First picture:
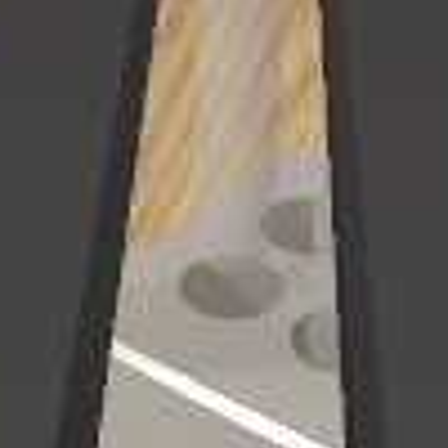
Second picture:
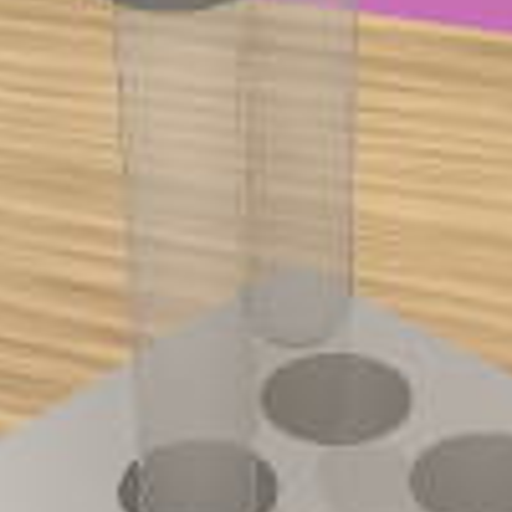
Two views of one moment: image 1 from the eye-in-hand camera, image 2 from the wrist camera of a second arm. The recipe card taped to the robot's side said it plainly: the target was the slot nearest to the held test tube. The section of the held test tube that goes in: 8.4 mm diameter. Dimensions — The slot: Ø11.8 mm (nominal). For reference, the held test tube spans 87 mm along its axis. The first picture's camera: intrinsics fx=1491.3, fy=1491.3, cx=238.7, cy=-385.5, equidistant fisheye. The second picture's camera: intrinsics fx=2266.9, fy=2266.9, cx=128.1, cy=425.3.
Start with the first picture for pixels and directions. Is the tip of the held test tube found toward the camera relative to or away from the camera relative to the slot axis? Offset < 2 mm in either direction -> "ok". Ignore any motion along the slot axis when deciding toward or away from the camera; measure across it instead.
Toward

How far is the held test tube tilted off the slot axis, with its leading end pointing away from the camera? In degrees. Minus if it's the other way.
0

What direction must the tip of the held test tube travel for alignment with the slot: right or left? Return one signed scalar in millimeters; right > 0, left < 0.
0.2

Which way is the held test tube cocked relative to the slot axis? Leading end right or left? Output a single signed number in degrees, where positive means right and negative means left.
0
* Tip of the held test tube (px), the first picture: (230, 265)
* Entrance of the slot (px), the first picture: (231, 286)
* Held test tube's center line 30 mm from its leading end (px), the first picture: (239, 25)
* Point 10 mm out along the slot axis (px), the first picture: (234, 215)
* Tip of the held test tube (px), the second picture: (296, 336)
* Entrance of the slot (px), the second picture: (336, 397)
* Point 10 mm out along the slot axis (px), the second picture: (336, 290)
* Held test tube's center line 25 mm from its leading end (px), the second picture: (295, 42)
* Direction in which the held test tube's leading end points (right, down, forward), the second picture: [0.05, 0.79, 0.61]
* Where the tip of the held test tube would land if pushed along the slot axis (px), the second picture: (296, 393)
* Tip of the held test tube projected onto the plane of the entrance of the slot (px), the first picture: (229, 303)

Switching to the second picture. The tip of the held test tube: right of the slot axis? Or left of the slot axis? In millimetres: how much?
Left, 3.1 mm

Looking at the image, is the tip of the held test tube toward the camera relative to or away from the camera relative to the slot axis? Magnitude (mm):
Away, 0.5 mm
